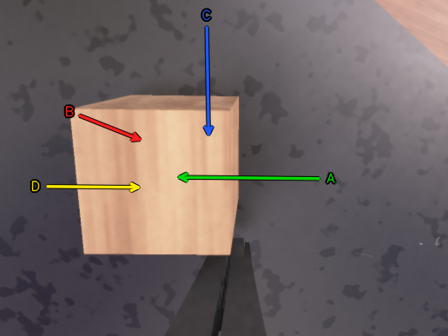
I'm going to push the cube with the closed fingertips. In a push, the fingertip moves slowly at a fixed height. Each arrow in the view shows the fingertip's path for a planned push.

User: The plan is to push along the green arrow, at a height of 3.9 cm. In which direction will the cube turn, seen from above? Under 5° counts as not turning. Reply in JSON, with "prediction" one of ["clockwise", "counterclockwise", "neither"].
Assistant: {"prediction": "neither"}
